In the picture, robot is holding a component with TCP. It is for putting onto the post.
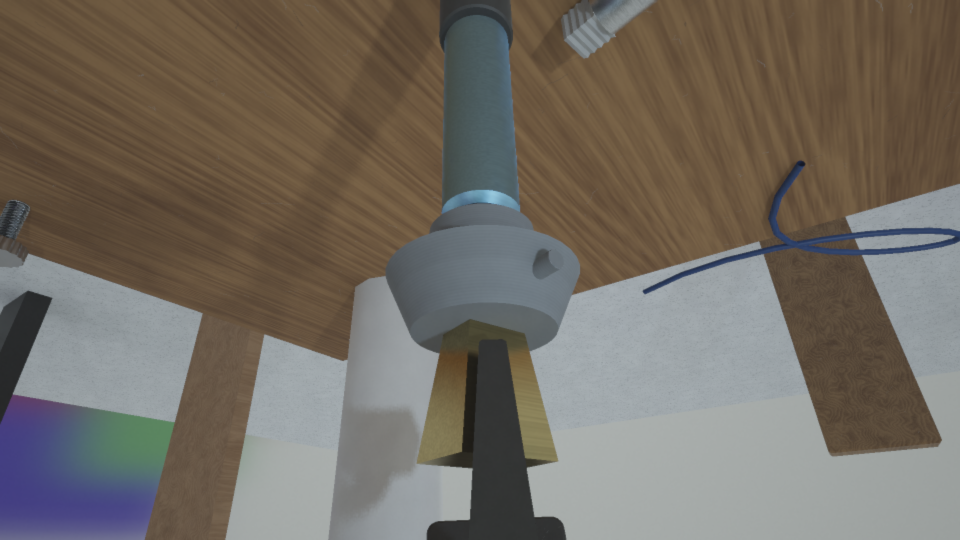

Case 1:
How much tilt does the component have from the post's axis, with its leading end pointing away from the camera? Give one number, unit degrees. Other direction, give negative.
0
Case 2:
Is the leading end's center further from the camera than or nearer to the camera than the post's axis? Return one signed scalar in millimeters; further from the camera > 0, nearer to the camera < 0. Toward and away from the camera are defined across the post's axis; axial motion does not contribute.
0.0
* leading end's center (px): (481, 233)
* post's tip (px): (481, 220)
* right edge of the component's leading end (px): (533, 232)
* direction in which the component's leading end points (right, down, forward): [-0.02, -0.88, 0.48]
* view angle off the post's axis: 56°
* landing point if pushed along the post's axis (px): (481, 220)
